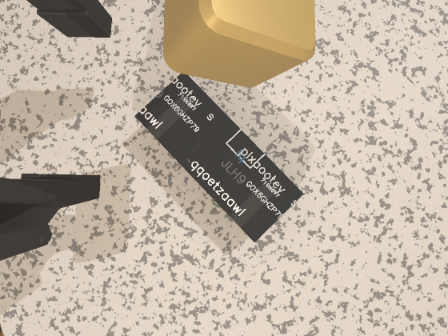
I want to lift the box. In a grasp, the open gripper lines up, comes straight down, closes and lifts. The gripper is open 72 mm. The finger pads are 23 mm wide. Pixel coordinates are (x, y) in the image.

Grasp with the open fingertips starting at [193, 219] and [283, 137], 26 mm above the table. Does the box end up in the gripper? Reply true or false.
true
